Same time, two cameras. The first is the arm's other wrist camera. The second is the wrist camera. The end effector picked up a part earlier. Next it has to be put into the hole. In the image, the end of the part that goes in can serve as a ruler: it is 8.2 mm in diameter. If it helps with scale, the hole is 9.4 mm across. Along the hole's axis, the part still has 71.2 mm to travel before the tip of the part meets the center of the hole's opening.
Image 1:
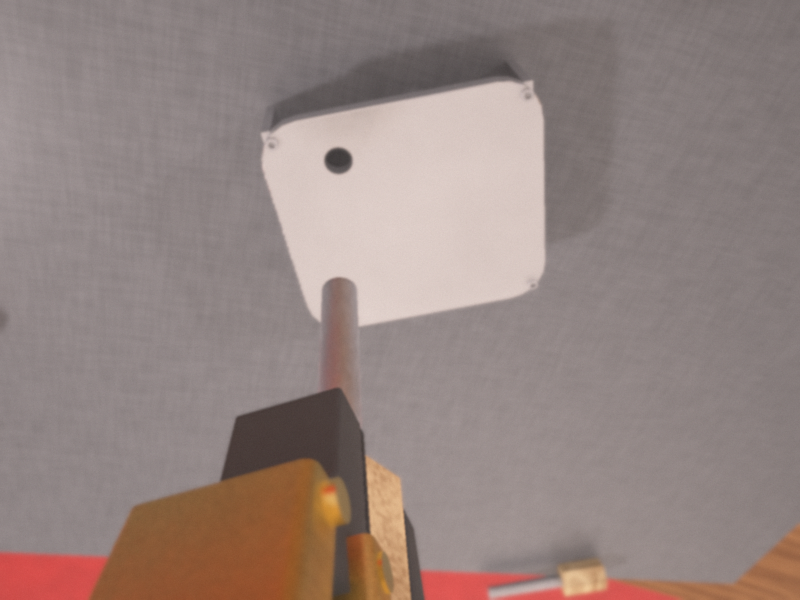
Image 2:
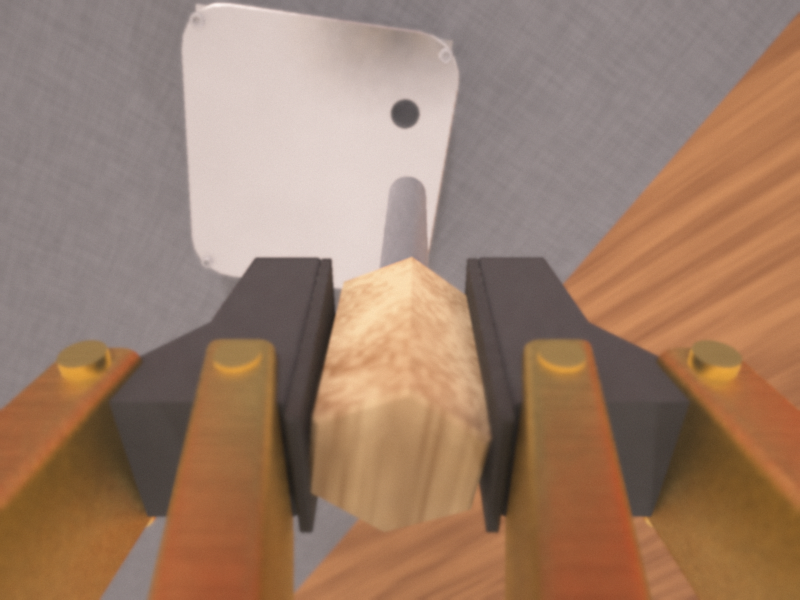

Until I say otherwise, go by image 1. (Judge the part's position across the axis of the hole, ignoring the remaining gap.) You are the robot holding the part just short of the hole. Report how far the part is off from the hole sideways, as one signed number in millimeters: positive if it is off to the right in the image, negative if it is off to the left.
-1 mm
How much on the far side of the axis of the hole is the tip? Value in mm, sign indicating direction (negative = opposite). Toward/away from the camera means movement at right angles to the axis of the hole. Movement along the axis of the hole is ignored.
0
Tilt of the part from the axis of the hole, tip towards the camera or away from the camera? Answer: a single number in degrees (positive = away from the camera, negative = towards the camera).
-2
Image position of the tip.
[339, 291]
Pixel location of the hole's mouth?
[338, 161]
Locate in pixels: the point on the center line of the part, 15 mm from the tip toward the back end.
[339, 334]
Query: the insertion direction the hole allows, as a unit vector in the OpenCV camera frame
[-0.10, -0.60, 0.79]
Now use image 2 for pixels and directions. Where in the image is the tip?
[407, 194]
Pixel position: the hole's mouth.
[405, 114]
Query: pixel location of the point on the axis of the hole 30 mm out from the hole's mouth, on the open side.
[406, 142]
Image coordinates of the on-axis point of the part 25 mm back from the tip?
[405, 241]
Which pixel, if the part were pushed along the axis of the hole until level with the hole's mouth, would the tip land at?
[404, 110]
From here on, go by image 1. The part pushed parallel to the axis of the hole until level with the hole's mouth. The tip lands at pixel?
[335, 162]
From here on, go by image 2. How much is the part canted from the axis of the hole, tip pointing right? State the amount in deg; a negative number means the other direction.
1
